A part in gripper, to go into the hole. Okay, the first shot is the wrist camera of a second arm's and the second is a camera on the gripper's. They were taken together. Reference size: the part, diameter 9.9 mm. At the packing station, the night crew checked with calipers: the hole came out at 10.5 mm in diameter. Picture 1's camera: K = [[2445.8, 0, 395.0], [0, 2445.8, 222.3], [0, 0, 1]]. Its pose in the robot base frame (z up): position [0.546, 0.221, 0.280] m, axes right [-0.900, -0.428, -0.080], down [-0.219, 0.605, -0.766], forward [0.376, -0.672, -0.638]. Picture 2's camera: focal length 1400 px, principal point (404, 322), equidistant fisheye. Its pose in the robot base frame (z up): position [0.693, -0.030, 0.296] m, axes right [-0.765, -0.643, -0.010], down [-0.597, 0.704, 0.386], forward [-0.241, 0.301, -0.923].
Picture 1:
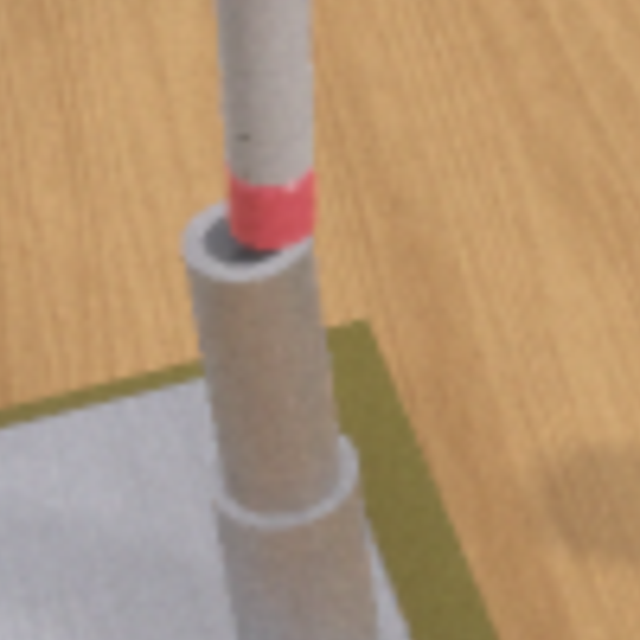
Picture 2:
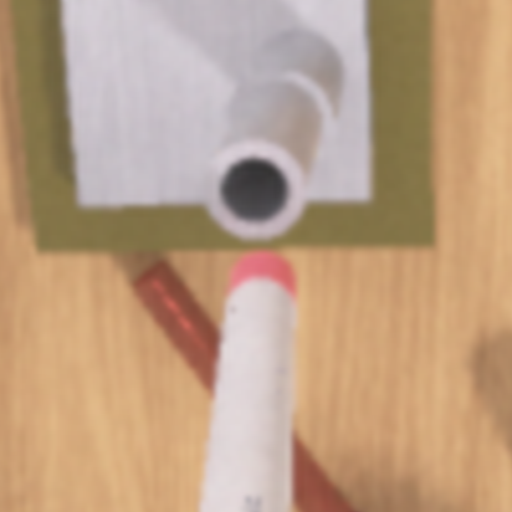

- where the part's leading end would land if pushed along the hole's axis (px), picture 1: (282, 290)
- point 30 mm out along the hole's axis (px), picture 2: (229, 258)
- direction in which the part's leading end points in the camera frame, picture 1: [0.00, 0.73, 0.68]
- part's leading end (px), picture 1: (273, 226)
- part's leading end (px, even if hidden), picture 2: (263, 279)
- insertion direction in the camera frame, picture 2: [0.01, -0.39, 0.92]
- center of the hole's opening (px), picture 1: (246, 237)

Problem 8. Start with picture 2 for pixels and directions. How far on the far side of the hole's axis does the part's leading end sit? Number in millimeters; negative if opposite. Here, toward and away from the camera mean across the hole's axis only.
10

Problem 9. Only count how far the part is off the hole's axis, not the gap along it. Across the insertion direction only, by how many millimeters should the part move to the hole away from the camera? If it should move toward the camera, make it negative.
-10 mm
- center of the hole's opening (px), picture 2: (254, 190)

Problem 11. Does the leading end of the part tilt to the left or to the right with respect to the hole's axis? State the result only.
left

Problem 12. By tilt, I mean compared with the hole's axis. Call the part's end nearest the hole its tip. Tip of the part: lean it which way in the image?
Right
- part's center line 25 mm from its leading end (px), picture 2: (257, 359)
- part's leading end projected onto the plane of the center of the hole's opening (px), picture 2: (270, 257)
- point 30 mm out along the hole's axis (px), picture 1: (214, 32)
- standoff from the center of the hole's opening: 10 mm

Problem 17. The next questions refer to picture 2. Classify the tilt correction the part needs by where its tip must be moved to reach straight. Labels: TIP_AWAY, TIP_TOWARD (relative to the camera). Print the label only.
TIP_AWAY

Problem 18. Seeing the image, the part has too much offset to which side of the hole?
The right

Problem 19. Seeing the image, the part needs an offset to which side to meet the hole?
The left
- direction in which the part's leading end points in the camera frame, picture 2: [-0.05, -0.45, 0.89]

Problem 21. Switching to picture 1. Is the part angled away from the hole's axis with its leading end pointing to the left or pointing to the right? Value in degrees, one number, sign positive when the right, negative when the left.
-4

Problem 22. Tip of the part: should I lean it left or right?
Right.
